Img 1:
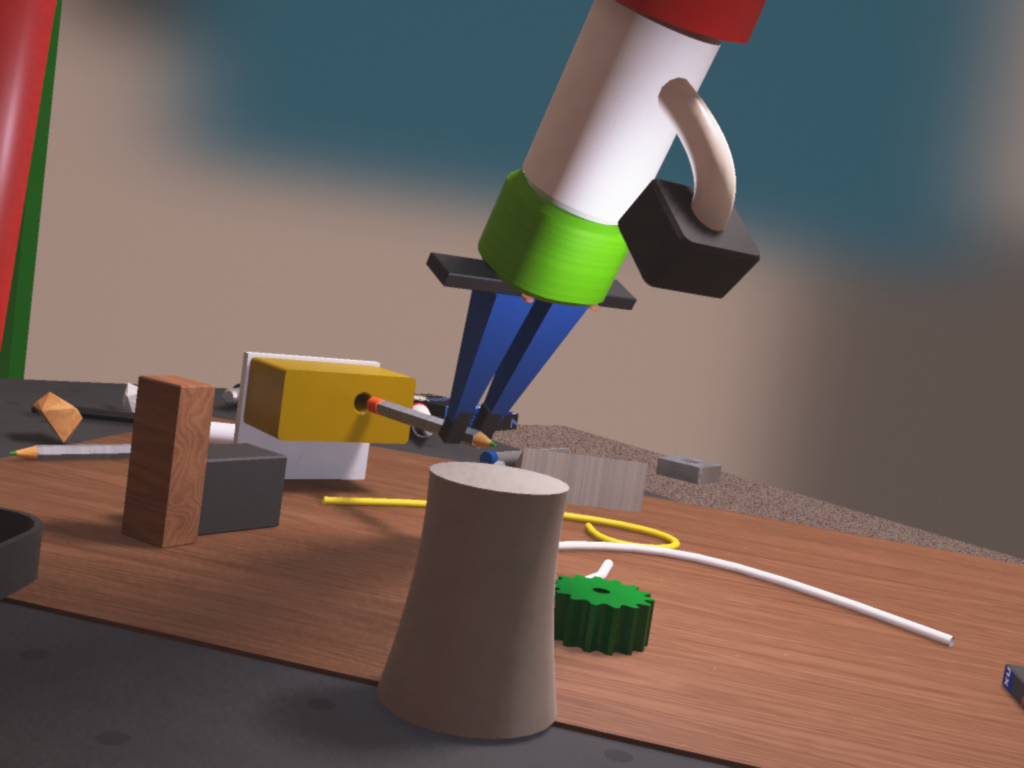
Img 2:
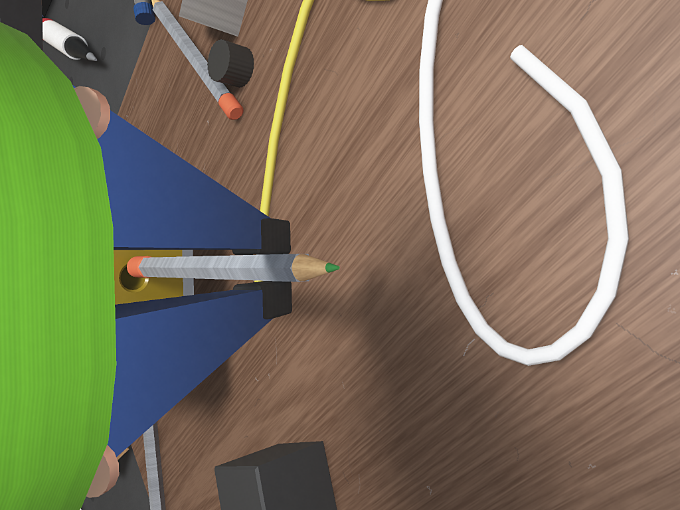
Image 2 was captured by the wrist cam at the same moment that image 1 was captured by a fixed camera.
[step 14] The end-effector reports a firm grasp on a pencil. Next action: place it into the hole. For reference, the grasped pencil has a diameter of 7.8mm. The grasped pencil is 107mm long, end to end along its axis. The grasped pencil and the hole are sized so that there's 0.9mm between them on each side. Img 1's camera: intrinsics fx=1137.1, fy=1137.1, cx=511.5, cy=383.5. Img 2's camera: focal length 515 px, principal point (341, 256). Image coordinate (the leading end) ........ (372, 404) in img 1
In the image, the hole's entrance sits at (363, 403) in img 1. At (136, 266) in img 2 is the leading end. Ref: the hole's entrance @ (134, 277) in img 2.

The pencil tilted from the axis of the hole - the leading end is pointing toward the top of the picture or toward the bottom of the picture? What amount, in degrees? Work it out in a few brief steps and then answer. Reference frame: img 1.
Leading end at (372, 404)
50 mm back along its center line: (425, 422)
If it were straight, that would be at (425, 423)
The difference has a component of 1.6 px toward the top of the picture
At about 2.17 px/mm, that's 1.6 / 2.17 = 0.7 mm
Its rear end leans asin(0.7 / 50) = 1° that way, so its leading end points toward the bottom of the picture
Answer: Down, 1°
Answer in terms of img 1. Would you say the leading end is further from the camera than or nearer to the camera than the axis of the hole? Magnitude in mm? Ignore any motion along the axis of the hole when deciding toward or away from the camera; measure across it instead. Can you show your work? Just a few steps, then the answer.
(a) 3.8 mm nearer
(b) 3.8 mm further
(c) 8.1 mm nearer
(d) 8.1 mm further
Img 1: leading end at (372, 404), hole at (363, 403)
Img 2: leading end at (136, 266), hole at (134, 277)
Let g be the gap along the axis, d the offset away from img 1's camera, and s the offset downward in img 1
s ≈ -1.0 mm
In img 1 it looks 4.3 mm out along the axis: 0.51 g + 0.86 d = 4.3
In img 2 it looks -3.9 mm across the axis (down is positive): -0.98 d + 0.19 s = -3.9
Solving: g = 2.0 mm, d = 3.8 mm
Answer: b
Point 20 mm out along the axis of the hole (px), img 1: (383, 410)
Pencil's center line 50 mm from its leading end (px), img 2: (206, 267)
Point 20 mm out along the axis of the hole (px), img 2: (159, 278)
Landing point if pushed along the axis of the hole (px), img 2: (133, 266)
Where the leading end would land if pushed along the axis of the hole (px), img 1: (370, 403)
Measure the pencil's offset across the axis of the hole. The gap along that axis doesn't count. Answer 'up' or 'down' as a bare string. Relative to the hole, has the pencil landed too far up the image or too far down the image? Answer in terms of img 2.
up
